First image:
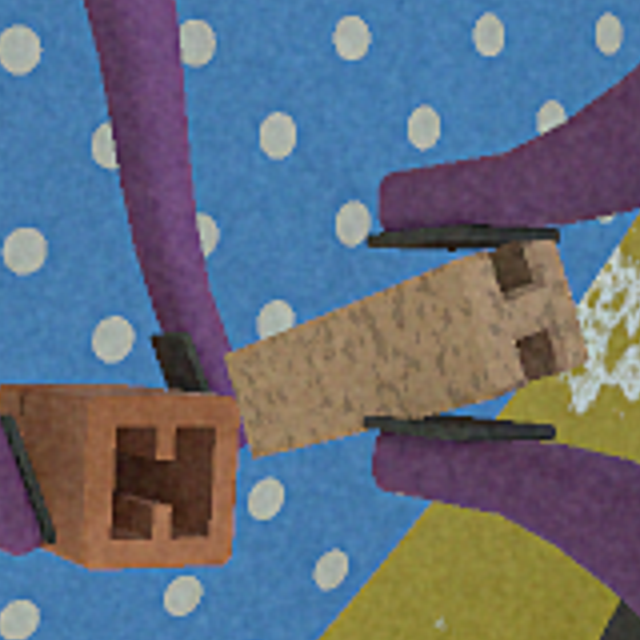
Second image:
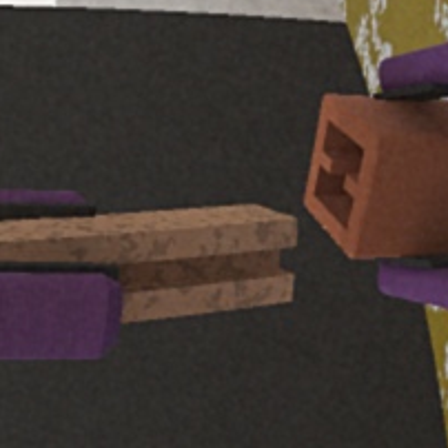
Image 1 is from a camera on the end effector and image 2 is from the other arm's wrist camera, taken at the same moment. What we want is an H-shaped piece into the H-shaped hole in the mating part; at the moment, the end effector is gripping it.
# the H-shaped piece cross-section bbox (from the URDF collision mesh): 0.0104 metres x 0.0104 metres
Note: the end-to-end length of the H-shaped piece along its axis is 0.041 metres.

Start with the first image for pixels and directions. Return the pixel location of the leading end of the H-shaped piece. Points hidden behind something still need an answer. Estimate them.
(278, 393)

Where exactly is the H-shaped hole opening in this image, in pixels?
(164, 482)

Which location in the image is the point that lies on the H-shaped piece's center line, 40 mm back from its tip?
(518, 313)

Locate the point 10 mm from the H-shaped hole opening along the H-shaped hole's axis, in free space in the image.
(205, 493)

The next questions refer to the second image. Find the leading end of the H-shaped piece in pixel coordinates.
(275, 250)

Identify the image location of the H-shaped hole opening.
(337, 173)

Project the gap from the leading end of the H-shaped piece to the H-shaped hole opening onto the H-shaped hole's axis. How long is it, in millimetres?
12.4 mm

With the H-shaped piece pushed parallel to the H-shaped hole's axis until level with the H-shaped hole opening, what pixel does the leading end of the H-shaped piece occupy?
(357, 249)

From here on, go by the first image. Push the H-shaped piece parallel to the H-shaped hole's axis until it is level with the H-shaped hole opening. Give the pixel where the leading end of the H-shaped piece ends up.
(222, 388)

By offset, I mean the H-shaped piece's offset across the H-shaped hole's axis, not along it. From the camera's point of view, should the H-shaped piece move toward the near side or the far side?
Toward the near side.

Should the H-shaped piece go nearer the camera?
Yes

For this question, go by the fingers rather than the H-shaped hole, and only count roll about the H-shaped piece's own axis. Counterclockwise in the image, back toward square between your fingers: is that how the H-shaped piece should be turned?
No

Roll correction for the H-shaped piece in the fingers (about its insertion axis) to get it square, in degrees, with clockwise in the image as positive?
15.2°

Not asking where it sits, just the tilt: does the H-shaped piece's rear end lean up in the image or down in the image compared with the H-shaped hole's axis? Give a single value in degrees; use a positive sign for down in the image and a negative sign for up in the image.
-10.7

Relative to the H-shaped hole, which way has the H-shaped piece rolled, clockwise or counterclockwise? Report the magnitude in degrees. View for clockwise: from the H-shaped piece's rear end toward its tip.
counterclockwise, 15.1°
